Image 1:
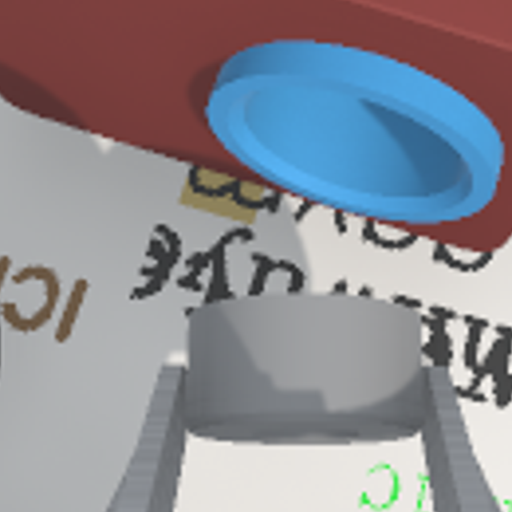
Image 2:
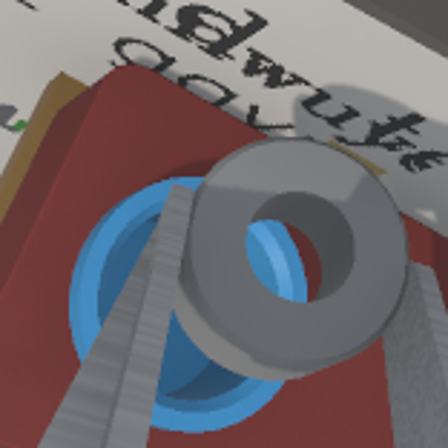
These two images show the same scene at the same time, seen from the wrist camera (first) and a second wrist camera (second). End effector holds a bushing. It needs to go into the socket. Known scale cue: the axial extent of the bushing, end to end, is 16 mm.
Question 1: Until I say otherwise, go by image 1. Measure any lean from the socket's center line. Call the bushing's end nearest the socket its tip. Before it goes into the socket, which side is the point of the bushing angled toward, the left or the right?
It's angled toward the left.

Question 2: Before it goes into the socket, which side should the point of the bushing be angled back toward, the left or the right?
It should be angled back toward the right.

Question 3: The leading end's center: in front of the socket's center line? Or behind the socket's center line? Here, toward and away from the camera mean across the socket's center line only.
behind

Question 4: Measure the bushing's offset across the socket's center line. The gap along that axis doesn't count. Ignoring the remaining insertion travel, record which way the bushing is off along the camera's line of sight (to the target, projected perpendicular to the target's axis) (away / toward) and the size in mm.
Away, 3 mm

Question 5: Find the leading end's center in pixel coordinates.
(305, 321)

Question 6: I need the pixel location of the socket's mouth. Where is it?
(348, 156)

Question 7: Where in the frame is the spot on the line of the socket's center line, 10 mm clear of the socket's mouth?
(329, 214)

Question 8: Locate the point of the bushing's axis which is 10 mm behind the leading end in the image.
(304, 388)

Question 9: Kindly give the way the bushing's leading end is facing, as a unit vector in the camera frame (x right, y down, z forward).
[0.00, -0.95, 0.30]

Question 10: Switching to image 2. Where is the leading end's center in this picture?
(272, 269)

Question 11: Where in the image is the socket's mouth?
(201, 299)

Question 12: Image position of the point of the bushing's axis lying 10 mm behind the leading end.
(289, 255)

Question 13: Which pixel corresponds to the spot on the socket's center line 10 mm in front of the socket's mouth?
(226, 296)

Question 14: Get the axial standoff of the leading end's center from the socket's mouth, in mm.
26 mm

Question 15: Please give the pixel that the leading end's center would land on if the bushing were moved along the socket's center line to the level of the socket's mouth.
(201, 282)

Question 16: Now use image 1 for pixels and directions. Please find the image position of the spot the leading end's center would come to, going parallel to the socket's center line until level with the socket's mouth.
(353, 165)
